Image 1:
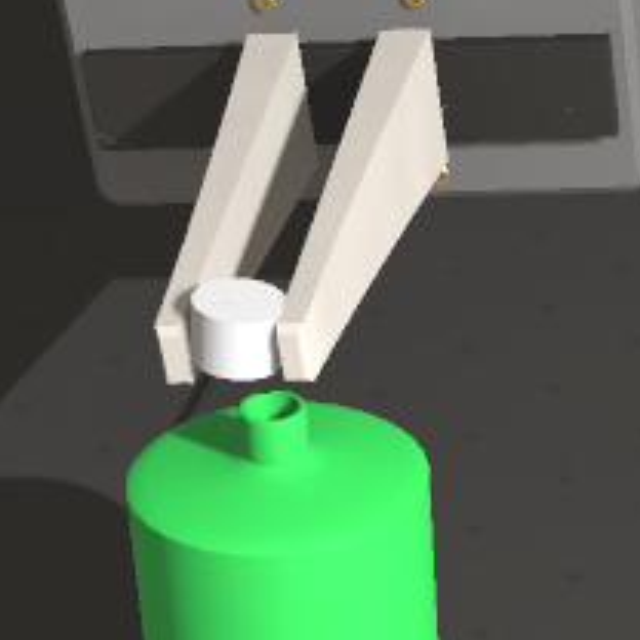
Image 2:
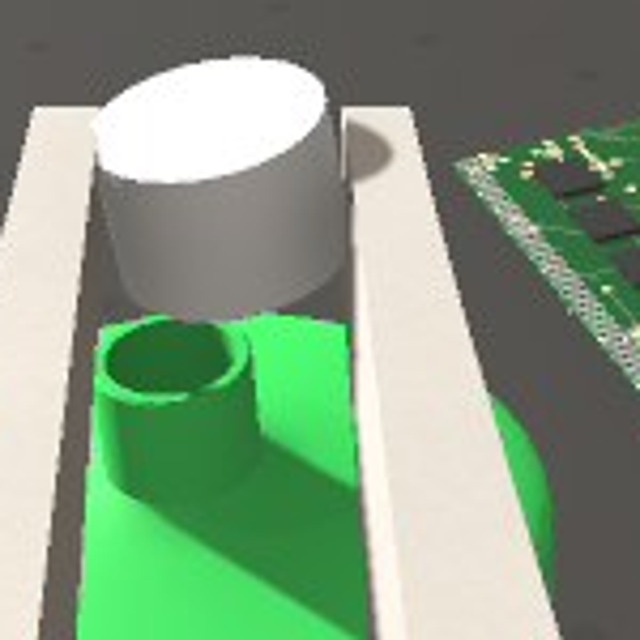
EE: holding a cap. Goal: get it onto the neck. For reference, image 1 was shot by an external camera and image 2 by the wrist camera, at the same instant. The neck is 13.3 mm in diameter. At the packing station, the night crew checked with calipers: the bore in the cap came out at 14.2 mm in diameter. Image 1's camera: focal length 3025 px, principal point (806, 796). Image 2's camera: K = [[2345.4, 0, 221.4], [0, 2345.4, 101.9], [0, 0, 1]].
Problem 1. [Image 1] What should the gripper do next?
Tilt the cap's back end 6 degrees left, pivoting on its leading end. Move the cap 6 mm right and 3 mm closer to the camera. Then push it straight on.
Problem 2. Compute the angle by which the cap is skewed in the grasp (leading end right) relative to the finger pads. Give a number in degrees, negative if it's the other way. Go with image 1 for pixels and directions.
-11
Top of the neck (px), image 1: (272, 406)
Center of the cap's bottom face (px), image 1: (238, 357)
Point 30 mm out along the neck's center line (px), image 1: (260, 269)
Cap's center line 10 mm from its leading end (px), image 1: (239, 312)
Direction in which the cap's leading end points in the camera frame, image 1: [-0.14, 0.79, 0.60]
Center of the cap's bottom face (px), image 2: (237, 256)
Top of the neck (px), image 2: (170, 356)
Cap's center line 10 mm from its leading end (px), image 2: (212, 147)
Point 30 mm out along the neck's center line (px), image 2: (131, 25)
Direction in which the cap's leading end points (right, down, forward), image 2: [0.19, 0.86, 0.47]
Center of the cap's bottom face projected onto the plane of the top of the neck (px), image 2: (247, 359)
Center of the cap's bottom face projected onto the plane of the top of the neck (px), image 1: (242, 401)
